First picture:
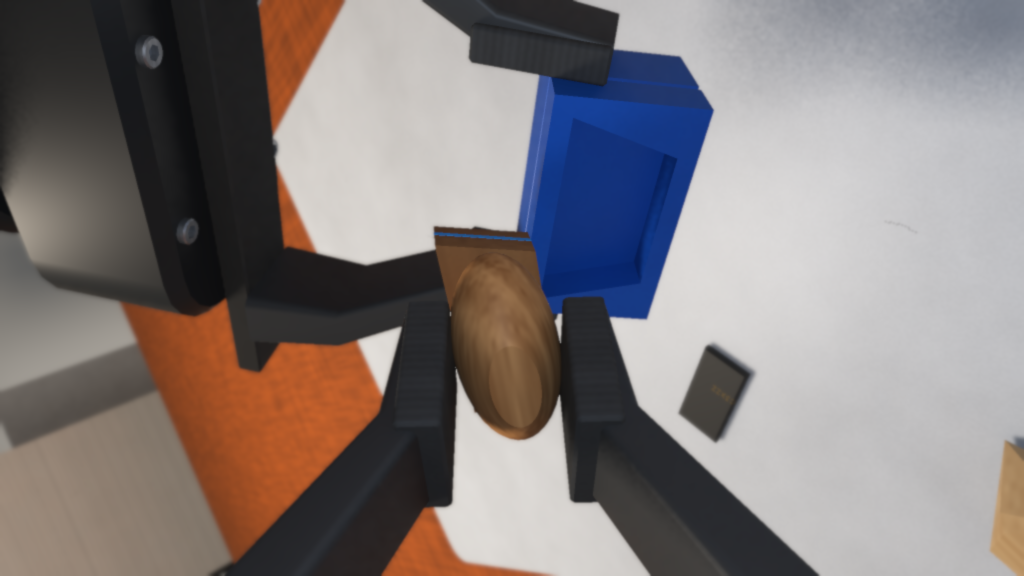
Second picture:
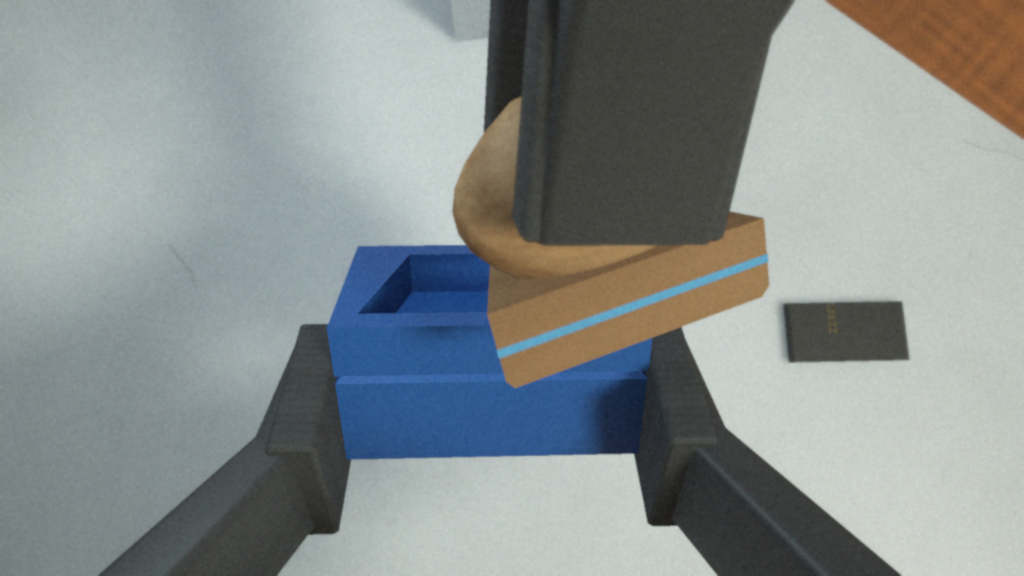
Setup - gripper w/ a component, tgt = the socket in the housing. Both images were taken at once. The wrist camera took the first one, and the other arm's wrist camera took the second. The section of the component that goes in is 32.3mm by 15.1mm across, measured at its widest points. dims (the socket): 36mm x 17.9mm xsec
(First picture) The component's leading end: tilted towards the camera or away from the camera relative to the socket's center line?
Away
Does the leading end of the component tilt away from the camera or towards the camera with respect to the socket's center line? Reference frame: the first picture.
Away
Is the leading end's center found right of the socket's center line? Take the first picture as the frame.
No
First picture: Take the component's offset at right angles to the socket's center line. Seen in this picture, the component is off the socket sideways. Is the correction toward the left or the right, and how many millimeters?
Toward the right, 20.9 mm
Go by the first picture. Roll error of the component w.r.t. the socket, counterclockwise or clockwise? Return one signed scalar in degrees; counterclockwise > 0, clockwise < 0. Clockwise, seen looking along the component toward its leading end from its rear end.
15
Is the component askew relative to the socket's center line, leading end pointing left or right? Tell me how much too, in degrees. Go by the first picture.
Left, 7 degrees
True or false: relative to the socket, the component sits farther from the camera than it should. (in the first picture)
True
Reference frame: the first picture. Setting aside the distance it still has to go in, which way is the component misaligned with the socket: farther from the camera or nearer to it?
Farther
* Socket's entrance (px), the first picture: (606, 221)
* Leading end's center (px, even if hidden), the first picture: (494, 298)
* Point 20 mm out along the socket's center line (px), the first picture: (625, 295)
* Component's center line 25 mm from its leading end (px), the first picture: (513, 376)
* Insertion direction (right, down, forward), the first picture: [-0.03, -0.63, 0.78]
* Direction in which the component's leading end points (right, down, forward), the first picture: [-0.13, -0.44, 0.89]
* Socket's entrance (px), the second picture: (491, 280)
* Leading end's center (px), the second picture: (616, 316)
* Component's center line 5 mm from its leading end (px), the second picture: (609, 279)
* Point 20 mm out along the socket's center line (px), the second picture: (489, 147)
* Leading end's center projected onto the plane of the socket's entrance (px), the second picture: (613, 346)
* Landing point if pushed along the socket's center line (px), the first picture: (494, 283)
